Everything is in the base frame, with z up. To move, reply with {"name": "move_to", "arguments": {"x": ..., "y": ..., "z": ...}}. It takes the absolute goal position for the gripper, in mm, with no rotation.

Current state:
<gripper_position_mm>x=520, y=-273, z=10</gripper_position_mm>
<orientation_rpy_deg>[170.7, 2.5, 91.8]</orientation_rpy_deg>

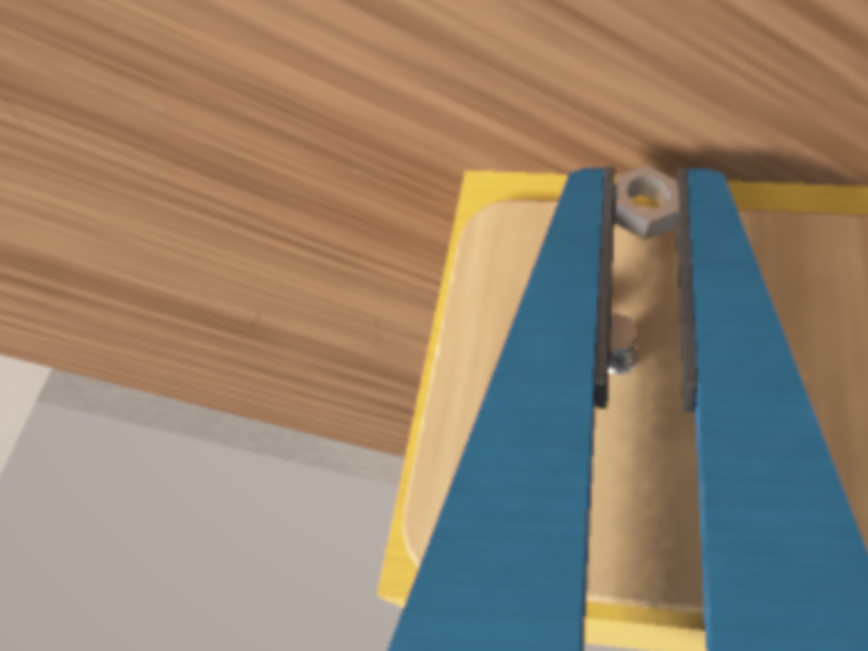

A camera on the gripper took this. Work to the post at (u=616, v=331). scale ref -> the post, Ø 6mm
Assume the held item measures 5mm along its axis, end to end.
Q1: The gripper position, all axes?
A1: x=520, y=-273, z=10
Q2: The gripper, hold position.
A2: {"name": "move_to", "arguments": {"x": 520, "y": -273, "z": 10}}
